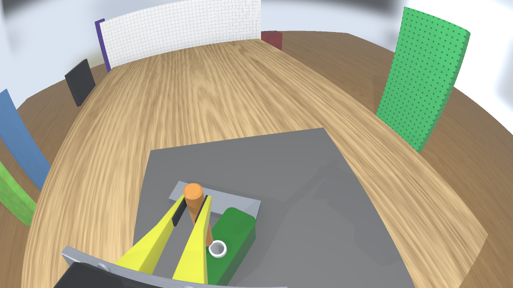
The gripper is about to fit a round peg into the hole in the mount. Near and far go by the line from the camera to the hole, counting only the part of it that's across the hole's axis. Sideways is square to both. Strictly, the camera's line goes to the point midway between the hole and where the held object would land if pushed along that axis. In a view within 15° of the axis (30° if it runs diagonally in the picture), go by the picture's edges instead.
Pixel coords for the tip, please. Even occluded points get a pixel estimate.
[206, 240]
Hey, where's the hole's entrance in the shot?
[217, 248]
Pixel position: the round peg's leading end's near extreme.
[209, 245]
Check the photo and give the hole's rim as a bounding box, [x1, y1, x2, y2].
[210, 241, 224, 254]
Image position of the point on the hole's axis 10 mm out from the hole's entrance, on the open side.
[215, 244]
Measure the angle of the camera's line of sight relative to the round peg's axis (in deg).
22 degrees
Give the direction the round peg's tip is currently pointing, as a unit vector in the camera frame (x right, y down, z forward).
[-0.11, 0.75, 0.66]
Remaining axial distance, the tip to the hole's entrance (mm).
Hard to tell at this size: roughly 8 to 29 mm. A closer look would settle it.
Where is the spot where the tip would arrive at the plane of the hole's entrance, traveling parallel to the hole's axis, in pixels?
[210, 247]
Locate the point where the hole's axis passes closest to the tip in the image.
[213, 241]
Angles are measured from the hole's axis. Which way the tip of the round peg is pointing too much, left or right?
It points too much to the left.
